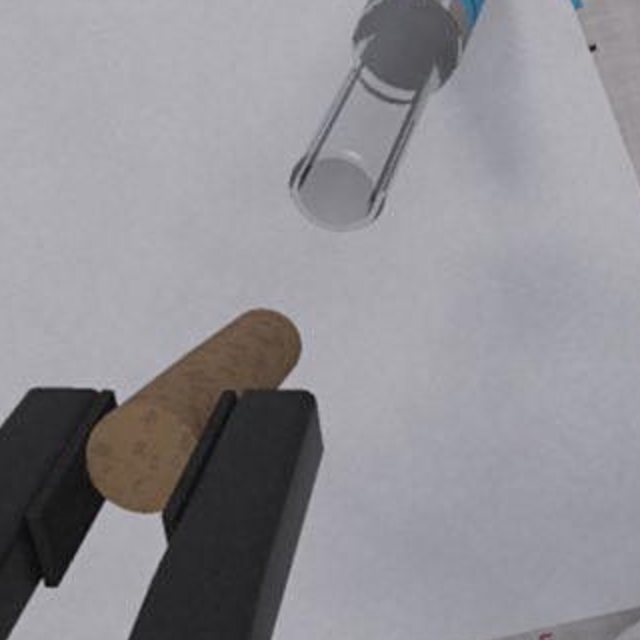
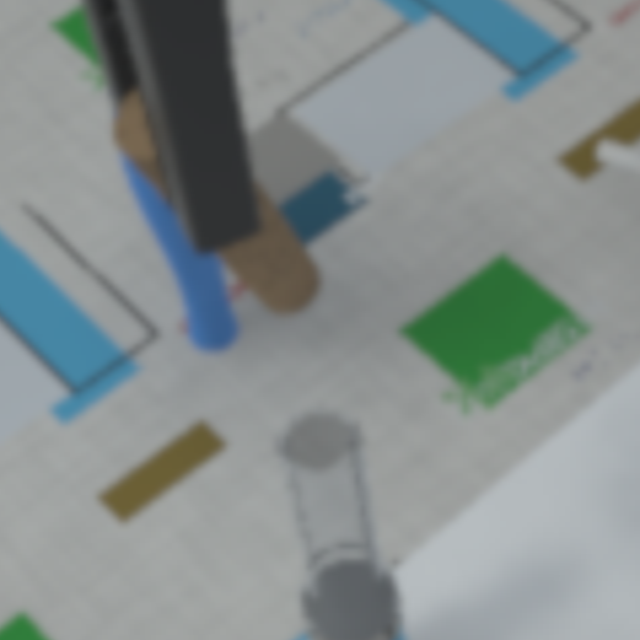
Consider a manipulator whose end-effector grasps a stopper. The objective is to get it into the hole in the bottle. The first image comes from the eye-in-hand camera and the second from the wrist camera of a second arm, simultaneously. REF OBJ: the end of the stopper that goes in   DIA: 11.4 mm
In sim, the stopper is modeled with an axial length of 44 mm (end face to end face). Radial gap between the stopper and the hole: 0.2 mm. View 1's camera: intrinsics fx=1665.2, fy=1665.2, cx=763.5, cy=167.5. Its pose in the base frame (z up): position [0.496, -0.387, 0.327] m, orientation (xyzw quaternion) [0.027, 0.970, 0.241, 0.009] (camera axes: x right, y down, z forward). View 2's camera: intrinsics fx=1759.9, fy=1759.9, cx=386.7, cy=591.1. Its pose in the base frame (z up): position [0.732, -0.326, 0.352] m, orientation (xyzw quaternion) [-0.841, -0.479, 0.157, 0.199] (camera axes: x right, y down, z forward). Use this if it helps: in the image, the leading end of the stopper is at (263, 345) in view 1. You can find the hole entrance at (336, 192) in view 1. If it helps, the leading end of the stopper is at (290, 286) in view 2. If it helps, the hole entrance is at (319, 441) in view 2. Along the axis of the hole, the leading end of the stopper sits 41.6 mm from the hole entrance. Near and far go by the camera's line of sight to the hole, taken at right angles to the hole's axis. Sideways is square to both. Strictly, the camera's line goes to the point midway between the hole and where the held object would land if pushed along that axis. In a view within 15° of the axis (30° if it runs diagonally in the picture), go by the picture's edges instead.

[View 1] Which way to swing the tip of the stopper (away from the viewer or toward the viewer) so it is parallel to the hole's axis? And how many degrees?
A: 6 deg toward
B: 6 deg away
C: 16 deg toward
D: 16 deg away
C
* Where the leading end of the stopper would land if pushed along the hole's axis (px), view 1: (336, 192)

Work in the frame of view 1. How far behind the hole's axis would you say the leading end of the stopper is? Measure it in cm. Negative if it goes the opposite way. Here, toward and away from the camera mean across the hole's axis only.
0.0
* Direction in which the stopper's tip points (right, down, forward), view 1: [-0.01, -0.17, 0.99]
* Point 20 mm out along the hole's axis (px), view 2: (306, 371)
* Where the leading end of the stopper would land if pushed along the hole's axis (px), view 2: (320, 440)

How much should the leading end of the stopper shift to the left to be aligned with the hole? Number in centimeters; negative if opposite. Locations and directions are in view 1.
0.0
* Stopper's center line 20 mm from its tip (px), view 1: (215, 390)
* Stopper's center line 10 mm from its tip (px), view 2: (263, 252)
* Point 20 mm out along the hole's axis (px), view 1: (304, 259)
